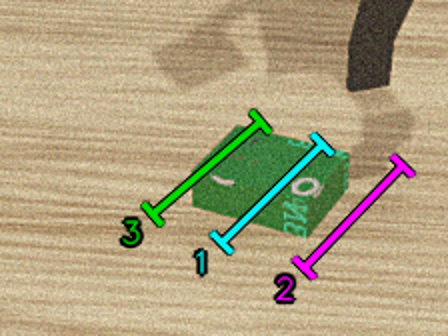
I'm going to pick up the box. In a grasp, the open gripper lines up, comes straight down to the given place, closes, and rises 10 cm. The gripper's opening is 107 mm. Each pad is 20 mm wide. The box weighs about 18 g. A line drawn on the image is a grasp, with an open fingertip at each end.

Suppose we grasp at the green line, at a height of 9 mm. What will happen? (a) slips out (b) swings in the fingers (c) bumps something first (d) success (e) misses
d
